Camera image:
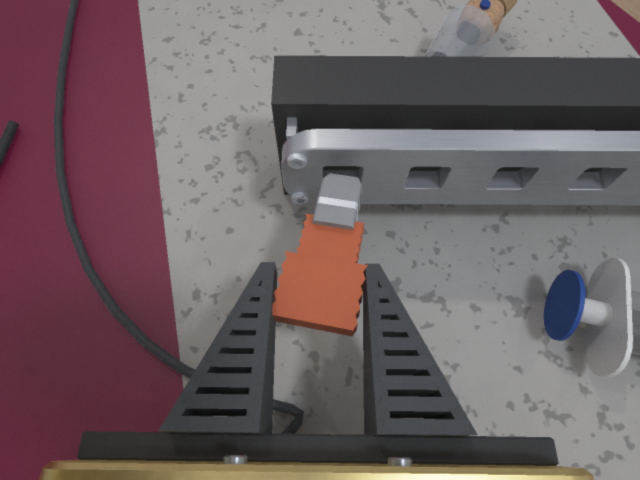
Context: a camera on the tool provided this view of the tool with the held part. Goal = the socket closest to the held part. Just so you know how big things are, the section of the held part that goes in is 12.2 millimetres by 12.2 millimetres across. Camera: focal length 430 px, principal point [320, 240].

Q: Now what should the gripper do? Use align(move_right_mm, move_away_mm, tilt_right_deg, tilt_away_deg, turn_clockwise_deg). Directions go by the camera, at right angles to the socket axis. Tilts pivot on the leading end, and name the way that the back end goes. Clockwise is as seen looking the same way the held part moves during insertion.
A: align(-0.5, 4.3, 12, 1, 4)
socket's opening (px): [342, 177]
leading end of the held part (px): [343, 183]
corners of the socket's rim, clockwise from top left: [322, 166], [363, 166], [360, 188], [322, 188]
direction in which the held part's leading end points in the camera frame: [0.20, -0.89, 0.41]
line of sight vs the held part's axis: 58°
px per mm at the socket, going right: 3.0
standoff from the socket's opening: 5.0 mm
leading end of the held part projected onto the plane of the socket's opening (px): [343, 170]
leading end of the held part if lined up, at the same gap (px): [342, 190]
